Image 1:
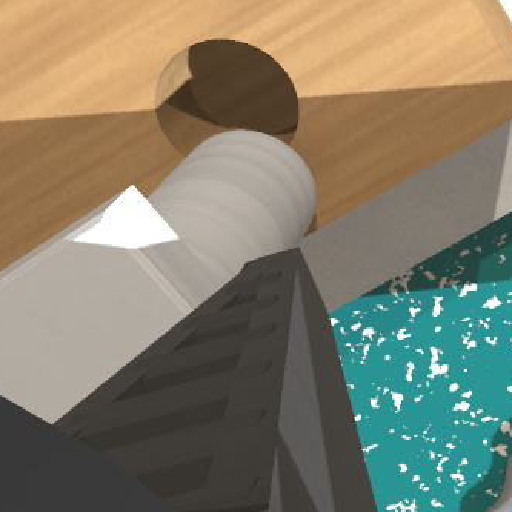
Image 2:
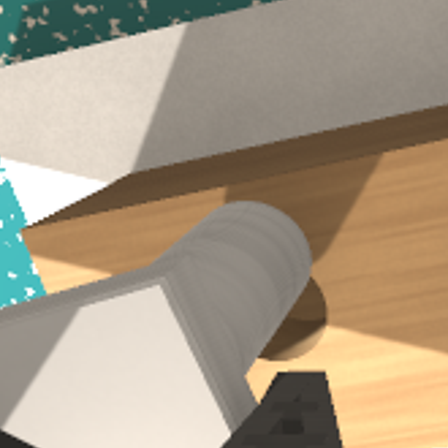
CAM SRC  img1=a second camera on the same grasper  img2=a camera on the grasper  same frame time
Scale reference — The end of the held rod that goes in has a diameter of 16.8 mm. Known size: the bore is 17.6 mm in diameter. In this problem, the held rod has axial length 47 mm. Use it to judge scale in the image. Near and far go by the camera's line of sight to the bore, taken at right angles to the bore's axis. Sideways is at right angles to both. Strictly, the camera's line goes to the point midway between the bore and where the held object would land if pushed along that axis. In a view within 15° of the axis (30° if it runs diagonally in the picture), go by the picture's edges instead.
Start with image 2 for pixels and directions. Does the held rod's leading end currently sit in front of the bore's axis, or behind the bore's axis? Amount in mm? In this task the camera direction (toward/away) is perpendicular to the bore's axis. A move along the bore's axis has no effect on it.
7.3 mm in front
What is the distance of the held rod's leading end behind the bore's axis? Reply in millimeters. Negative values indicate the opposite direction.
-7.3
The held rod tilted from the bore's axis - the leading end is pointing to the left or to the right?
Left
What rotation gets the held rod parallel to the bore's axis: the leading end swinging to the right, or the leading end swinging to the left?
Right
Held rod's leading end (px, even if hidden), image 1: [251, 189]
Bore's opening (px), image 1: [227, 107]
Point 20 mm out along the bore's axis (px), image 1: [183, 162]
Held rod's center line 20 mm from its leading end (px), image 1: [199, 260]
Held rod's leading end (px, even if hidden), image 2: [255, 253]
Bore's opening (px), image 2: [270, 309]
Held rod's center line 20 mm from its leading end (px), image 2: [203, 311]
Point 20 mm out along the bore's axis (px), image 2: [213, 372]
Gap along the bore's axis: 3.3 mm
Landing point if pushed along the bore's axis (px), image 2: [264, 245]
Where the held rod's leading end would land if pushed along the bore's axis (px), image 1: [257, 179]
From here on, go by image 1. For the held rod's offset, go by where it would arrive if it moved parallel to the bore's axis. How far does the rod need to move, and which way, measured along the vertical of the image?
9.8 mm toward the top
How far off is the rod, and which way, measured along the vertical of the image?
9.8 mm toward the bottom
